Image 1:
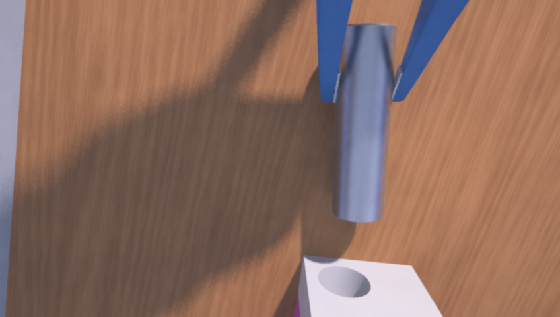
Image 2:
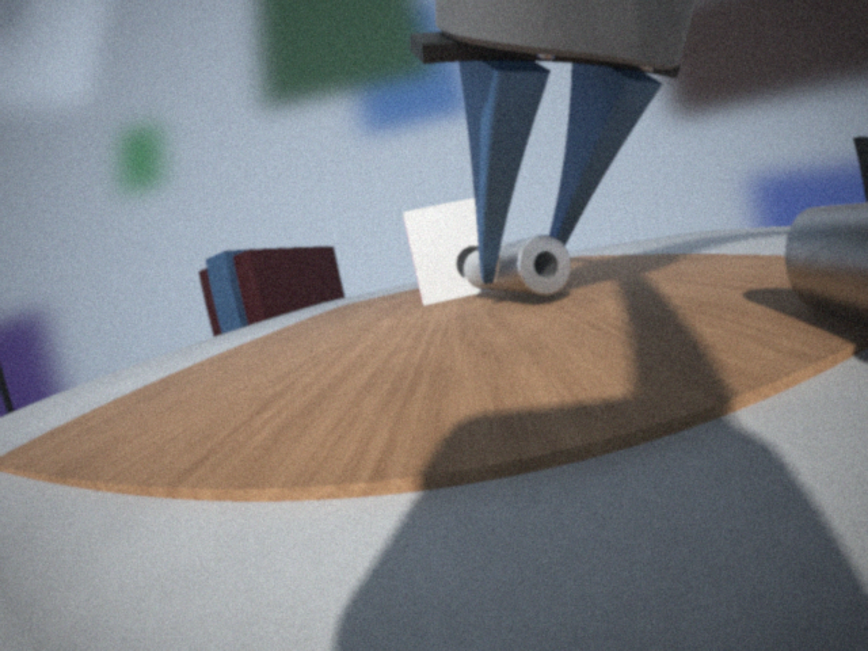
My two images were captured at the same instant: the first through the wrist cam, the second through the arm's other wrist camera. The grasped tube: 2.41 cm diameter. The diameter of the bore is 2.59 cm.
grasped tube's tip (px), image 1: [357, 211]
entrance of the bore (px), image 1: [344, 280]
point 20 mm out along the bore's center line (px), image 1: [350, 244]
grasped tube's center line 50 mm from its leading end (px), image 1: [363, 105]
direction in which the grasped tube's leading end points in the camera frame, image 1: [0.00, 0.96, 0.27]
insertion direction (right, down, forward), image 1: [-0.12, 0.95, 0.27]
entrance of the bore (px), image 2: [474, 263]
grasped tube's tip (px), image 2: [483, 269]
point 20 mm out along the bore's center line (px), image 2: [479, 262]
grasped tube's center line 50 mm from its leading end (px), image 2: [514, 266]
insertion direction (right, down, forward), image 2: [-0.07, -0.15, 0.99]
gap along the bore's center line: 35 mm
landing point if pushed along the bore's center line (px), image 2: [473, 269]
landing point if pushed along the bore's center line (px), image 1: [345, 276]

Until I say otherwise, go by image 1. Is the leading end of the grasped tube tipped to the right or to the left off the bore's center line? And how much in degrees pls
right, 6.8 deg

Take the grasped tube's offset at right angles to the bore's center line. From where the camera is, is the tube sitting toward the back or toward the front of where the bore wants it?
back

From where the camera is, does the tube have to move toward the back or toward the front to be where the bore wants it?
front

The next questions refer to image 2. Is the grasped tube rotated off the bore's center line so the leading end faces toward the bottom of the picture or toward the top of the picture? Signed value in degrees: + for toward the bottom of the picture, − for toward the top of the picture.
+1.0
